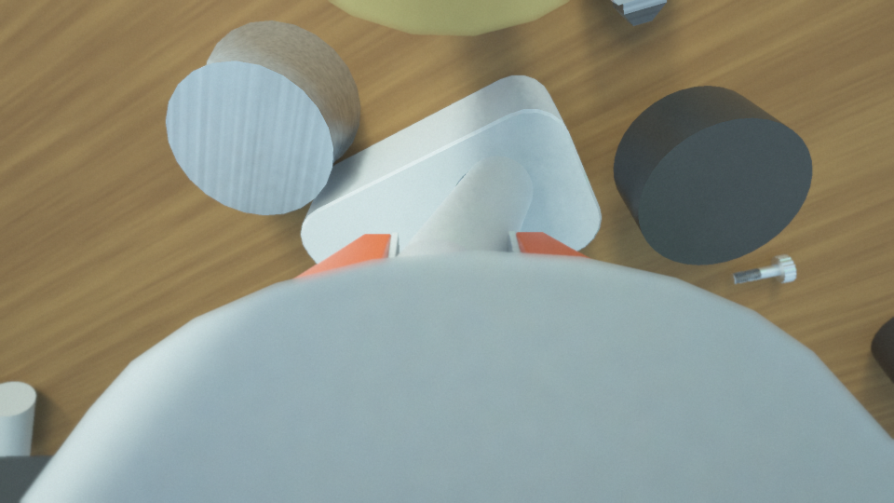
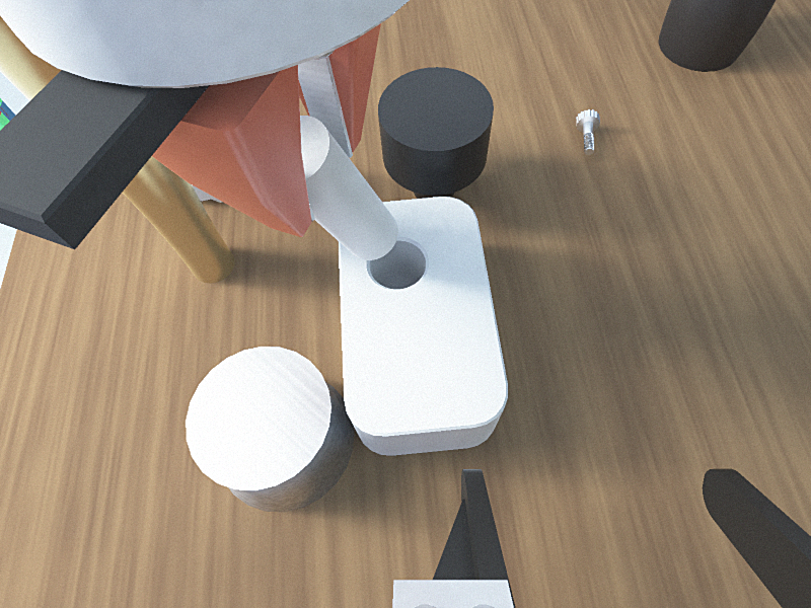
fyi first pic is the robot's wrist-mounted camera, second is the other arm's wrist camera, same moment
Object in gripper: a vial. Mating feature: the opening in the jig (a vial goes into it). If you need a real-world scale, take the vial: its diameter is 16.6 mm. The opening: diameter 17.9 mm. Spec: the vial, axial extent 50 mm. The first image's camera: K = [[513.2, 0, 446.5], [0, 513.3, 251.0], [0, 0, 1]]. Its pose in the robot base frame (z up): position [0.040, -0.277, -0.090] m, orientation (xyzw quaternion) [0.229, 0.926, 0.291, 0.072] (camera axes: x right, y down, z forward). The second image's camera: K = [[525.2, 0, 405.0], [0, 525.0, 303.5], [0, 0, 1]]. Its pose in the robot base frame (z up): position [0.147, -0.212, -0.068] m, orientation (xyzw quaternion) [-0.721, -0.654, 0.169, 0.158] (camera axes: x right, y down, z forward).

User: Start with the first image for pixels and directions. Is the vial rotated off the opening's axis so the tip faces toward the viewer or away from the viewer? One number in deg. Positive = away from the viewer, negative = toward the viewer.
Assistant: 12
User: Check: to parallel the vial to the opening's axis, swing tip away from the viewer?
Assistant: No
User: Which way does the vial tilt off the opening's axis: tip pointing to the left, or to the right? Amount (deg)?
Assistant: Right, 14°
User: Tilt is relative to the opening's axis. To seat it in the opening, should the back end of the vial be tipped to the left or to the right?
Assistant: right
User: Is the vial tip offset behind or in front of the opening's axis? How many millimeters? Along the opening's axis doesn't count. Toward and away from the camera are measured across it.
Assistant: In front, 7.7 mm
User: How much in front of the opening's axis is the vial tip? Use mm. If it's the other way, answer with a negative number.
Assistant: 7.7
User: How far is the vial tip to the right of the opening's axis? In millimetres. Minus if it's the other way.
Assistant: 2.6
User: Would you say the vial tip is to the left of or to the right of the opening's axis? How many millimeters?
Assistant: Right, 2.6 mm
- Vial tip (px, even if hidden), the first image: [498, 188]
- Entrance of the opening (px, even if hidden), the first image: [490, 198]
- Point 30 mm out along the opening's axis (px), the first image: [499, 266]
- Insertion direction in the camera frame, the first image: [0.00, -0.57, 0.82]
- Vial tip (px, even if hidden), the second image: [373, 235]
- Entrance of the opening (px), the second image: [397, 262]
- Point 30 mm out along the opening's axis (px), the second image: [391, 204]
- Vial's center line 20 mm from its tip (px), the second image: [347, 207]
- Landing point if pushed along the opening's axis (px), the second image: [375, 252]
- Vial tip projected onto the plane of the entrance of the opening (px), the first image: [495, 171]
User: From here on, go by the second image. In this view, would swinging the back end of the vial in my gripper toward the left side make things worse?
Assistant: Yes
